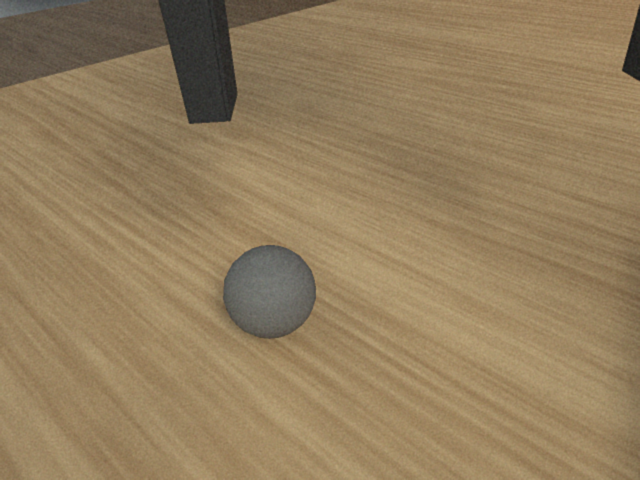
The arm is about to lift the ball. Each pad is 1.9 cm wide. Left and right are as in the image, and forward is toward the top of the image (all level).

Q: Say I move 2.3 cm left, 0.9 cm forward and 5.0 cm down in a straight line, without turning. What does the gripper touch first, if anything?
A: Nothing
